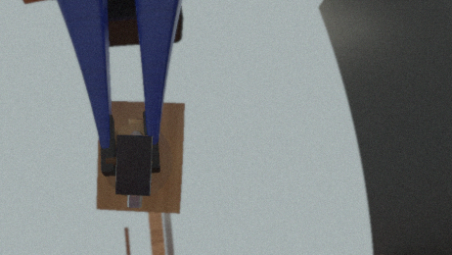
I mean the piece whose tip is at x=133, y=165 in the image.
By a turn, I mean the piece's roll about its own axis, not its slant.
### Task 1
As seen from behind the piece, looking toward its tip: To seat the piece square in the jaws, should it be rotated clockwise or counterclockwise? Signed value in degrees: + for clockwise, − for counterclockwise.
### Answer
6
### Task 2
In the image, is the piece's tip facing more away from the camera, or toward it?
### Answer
Toward
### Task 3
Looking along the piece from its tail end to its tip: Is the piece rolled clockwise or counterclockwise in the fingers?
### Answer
Counterclockwise
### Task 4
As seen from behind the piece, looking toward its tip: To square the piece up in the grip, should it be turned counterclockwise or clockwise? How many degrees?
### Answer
Clockwise, 6°
